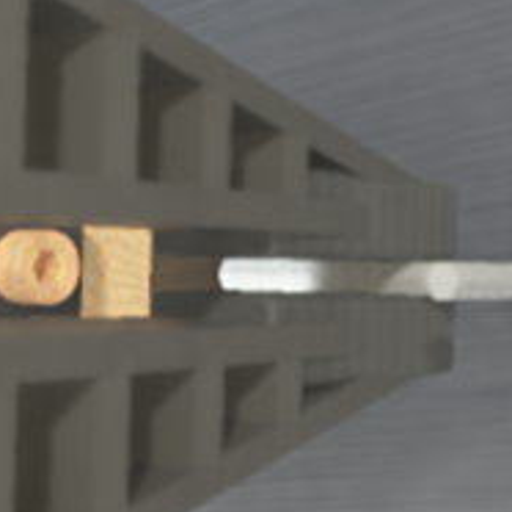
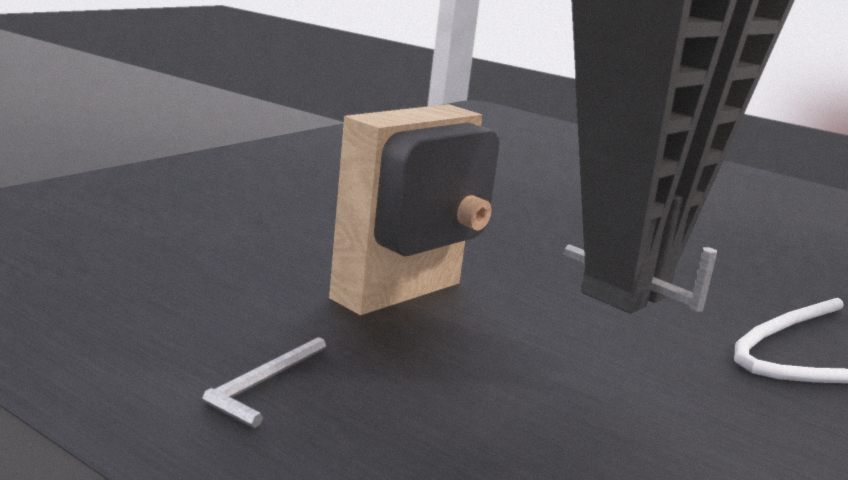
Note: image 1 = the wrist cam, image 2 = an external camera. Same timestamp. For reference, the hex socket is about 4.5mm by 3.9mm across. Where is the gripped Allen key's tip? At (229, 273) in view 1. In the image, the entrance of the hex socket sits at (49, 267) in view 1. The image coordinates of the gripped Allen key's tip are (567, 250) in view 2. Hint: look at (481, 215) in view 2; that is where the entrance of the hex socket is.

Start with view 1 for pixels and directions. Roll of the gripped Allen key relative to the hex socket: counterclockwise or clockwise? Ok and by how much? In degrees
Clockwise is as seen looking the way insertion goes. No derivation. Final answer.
0 degrees

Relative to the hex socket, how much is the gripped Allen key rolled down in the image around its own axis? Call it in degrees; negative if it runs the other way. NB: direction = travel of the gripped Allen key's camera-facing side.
0

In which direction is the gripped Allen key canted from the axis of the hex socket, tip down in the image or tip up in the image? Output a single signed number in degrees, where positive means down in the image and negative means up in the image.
0
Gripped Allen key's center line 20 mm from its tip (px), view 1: (368, 277)
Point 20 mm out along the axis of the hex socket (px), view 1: (161, 271)
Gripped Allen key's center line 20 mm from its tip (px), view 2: (630, 275)
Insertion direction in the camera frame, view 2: [-0.71, -0.32, 0.63]
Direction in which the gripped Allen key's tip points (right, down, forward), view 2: [-0.72, -0.31, 0.62]
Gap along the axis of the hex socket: 30.9 mm
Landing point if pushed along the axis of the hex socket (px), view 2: (481, 215)
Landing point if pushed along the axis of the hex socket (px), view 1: (50, 267)

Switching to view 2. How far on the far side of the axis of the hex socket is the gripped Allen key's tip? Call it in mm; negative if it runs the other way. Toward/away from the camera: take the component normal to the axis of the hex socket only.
0.0

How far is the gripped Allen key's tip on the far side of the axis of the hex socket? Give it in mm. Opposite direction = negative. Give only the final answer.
0.0
